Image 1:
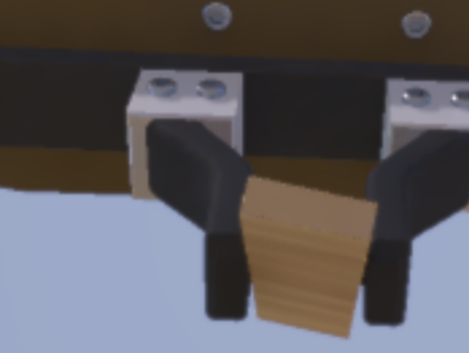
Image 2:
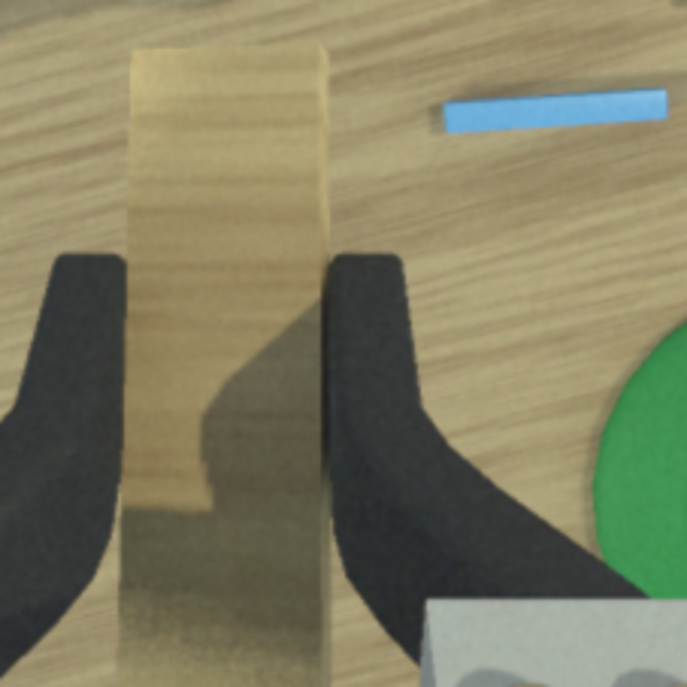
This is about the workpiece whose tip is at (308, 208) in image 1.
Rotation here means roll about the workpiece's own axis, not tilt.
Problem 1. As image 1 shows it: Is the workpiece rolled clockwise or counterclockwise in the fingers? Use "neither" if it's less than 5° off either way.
Clockwise
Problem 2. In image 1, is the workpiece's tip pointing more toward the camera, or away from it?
Toward
